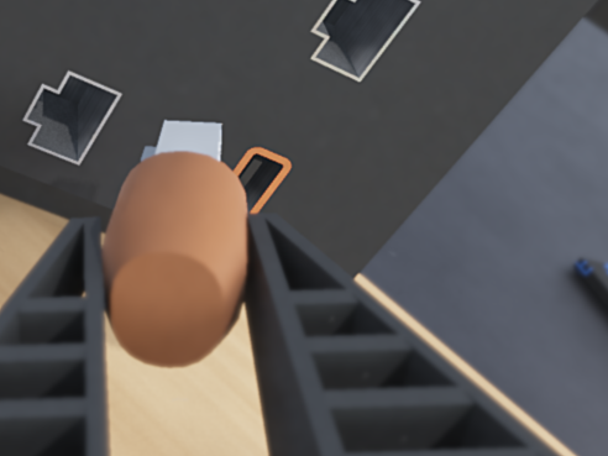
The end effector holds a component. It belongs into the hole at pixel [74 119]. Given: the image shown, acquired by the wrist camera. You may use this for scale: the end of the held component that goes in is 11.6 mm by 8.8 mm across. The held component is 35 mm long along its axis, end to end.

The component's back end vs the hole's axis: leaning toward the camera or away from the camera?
toward

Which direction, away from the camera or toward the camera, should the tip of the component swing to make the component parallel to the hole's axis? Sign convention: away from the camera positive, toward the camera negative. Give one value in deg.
-15.4

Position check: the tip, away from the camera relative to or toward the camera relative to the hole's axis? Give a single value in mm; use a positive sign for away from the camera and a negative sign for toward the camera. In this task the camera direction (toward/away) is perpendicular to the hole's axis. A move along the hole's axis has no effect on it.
-2

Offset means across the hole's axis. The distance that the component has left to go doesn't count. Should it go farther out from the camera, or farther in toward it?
Farther out from the camera, 2 mm.

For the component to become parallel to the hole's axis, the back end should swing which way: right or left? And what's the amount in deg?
8.4° right

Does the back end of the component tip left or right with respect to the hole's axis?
left

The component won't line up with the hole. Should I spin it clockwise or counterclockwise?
Spin it 27.6° clockwise.

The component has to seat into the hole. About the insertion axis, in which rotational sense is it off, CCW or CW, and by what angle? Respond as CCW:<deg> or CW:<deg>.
CCW:27.6

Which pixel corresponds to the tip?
[191, 168]

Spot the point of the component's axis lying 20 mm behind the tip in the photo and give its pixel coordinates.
[178, 239]

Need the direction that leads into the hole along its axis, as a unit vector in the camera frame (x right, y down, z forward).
[-0.03, -0.58, 0.81]

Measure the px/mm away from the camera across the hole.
6.3

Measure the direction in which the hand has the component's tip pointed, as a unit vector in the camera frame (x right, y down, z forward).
[0.14, -0.35, 0.93]

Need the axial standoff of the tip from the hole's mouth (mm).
17

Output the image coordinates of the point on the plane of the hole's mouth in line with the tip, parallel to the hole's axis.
[179, 95]
